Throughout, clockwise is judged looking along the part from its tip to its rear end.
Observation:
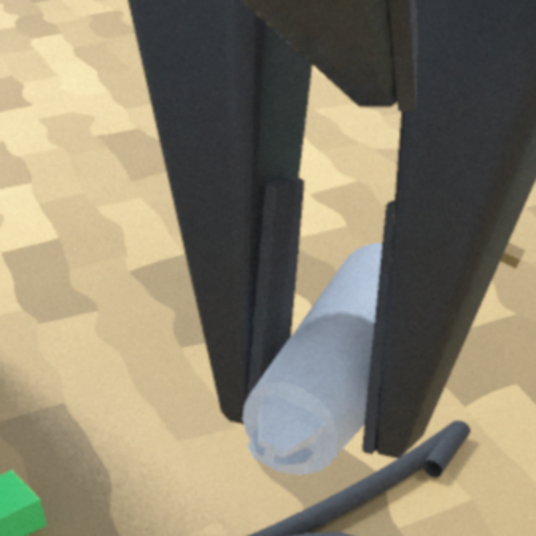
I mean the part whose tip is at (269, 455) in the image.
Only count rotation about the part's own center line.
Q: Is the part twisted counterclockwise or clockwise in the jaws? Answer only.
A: Clockwise
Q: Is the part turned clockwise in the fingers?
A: Yes
